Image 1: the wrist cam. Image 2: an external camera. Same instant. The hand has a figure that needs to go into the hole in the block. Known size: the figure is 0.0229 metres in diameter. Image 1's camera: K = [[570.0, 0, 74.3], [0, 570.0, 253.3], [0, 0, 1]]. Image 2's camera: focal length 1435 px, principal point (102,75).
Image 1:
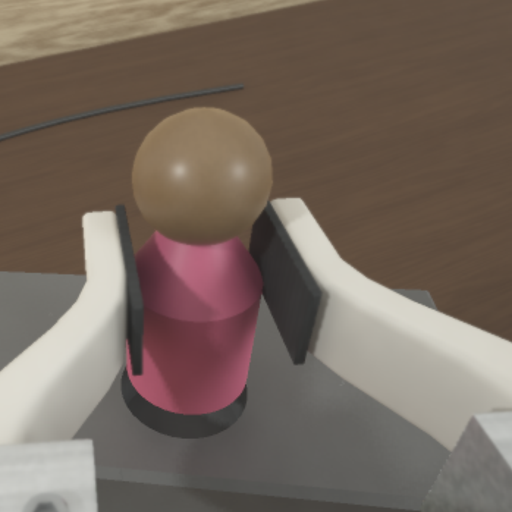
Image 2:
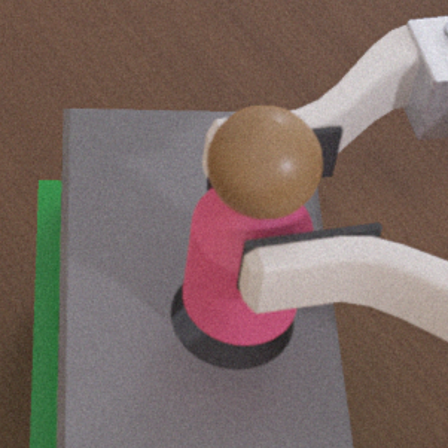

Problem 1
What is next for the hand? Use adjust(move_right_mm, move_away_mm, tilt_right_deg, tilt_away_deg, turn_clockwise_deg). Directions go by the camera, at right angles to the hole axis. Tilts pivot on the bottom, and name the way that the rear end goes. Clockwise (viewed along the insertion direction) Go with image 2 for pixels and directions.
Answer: adjust(-0.8, -0.4, 0, 0, 0)
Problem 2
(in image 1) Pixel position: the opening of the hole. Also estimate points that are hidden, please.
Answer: (183,385)
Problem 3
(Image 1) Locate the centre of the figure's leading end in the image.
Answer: (185,367)
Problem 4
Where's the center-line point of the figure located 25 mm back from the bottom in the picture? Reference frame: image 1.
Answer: (193,267)
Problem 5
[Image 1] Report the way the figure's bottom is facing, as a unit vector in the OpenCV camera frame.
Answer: [0.06, 0.80, 0.60]
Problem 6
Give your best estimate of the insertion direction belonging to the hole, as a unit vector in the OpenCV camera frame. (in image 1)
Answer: [0.07, 0.80, 0.60]
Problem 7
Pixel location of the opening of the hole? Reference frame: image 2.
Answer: (232,316)
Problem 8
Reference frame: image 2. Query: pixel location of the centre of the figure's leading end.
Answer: (239,297)
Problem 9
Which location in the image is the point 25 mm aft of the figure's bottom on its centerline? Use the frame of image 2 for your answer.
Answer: (253,221)
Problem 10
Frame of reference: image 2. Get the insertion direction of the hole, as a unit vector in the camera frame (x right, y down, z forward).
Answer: [-0.04, 0.68, 0.73]
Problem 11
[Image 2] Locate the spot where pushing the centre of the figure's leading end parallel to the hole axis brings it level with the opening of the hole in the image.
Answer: (236,315)
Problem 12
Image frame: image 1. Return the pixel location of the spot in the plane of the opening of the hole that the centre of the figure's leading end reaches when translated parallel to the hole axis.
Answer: (184,388)
